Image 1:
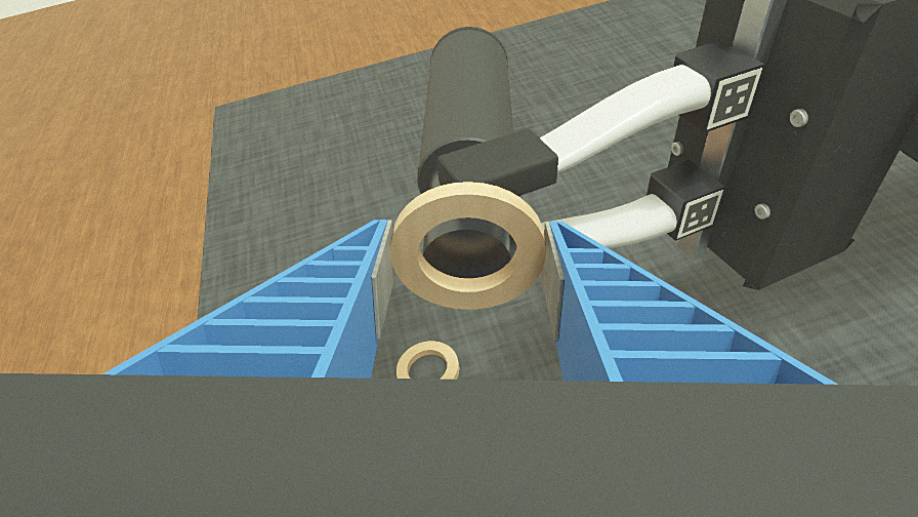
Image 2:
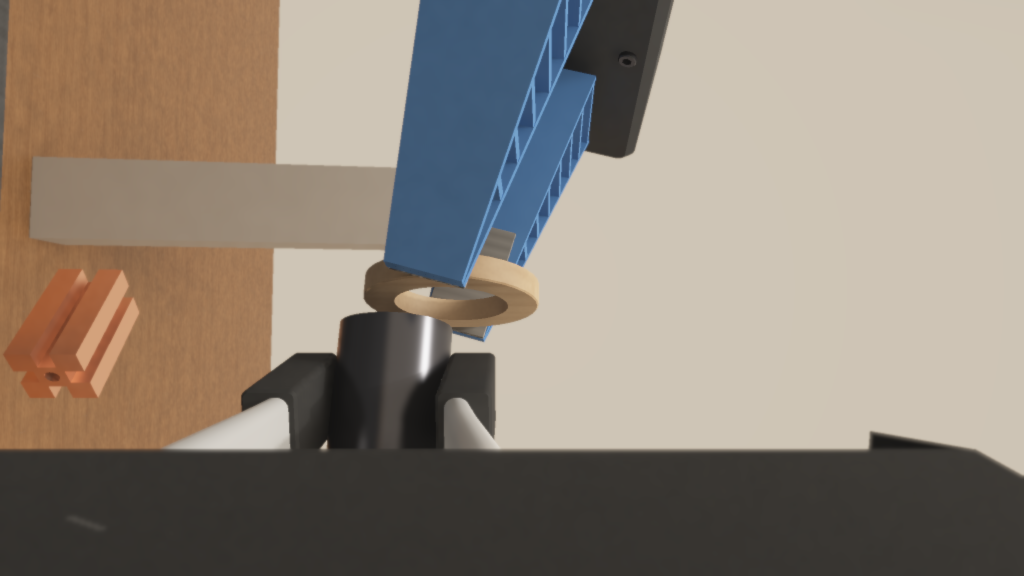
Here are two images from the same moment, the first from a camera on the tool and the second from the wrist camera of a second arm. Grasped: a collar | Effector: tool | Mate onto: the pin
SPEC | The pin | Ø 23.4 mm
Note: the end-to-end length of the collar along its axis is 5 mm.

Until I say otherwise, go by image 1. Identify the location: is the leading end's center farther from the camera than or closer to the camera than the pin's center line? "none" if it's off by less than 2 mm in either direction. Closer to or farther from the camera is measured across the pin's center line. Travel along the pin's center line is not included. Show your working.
Image 1: leading end at [468, 243], pin at [466, 263]
Image 2: leading end at [451, 304], pin at [396, 327]
Let g be the gap along the axis, d the offset away from image 1's camera, and s the offset to the right in image 1
s ≈ 0.4 mm
In image 1 it looks -4.9 mm out along the axis: 0.69 g + 0.73 d = -4.9
In image 2 it looks 5.5 mm out along the axis: 0.97 g - 0.06 d + 0.24 s = 5.5
Solving: g = 4.9 mm, d = -11.3 mm
Final answer: Closer
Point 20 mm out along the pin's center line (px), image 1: [465, 321]
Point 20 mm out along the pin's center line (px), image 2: [403, 239]
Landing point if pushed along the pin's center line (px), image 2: [450, 327]
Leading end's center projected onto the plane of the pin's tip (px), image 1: [468, 230]

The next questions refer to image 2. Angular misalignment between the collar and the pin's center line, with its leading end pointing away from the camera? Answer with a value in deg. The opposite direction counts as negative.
0
